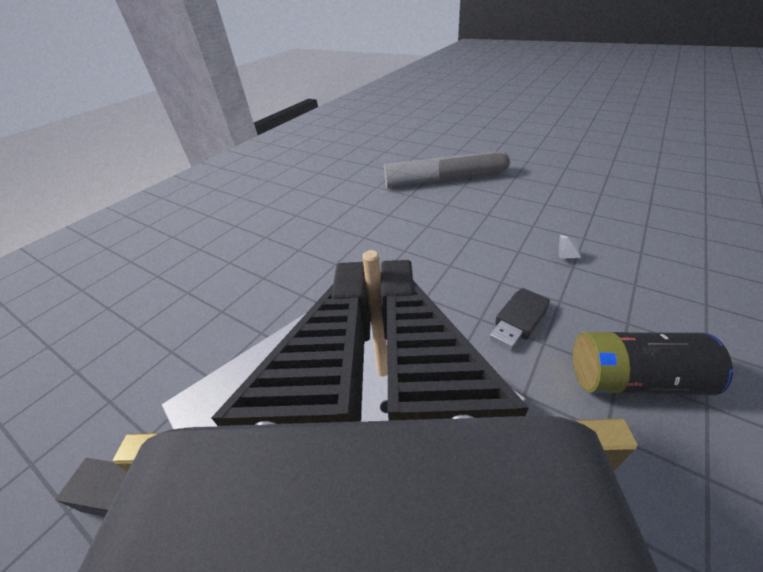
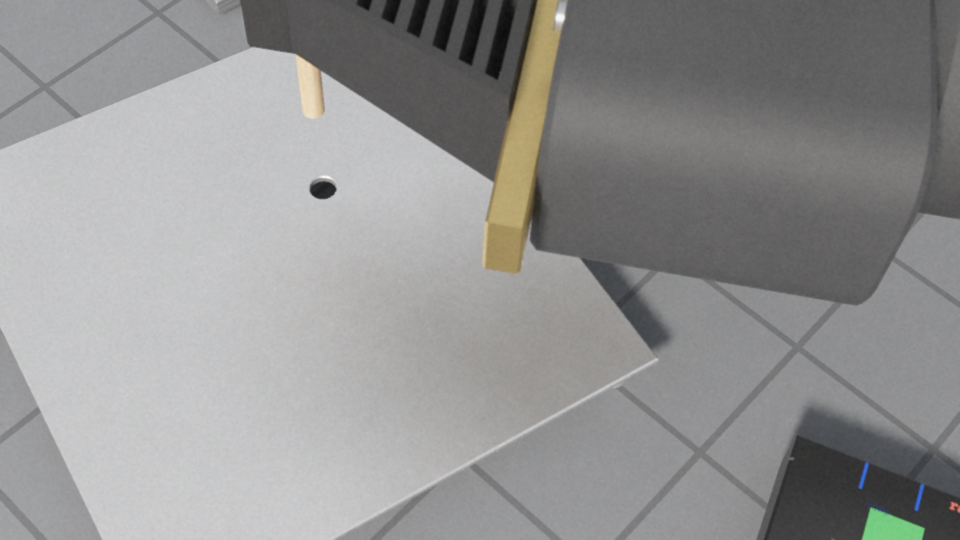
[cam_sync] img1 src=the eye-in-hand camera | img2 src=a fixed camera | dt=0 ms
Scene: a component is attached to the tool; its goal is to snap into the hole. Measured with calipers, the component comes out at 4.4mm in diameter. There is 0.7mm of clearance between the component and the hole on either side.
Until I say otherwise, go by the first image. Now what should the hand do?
It's lined up and straight, so slide it straight in.
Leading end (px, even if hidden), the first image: (383, 372)
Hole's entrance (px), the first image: (386, 406)
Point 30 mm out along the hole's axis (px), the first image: (381, 364)
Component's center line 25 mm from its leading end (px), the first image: (378, 328)
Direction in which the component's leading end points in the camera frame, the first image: [0.05, 0.74, 0.67]
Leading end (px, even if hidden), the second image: (313, 111)
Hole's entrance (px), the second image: (323, 187)
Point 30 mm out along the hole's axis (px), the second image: (313, 95)
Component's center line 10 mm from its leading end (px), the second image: (310, 77)
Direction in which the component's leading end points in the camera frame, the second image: [-0.03, 0.55, 0.83]
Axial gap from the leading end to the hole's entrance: 24.7 mm
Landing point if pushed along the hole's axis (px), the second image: (321, 186)
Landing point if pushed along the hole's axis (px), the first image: (387, 405)
